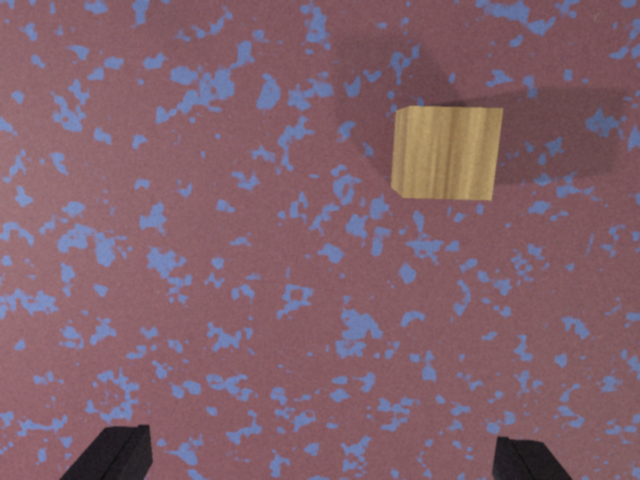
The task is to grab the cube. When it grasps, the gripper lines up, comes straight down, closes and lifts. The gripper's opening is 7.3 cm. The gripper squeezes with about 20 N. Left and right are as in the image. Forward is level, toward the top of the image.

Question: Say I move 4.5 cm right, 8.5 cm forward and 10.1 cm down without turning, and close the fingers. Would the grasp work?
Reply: No.

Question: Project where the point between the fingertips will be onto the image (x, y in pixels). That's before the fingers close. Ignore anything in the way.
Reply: [440, 82]

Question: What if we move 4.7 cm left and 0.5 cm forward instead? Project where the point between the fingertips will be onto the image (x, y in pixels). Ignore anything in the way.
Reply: [99, 425]

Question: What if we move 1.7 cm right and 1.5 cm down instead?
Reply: [389, 404]

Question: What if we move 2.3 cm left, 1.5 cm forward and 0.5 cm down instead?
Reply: [217, 374]
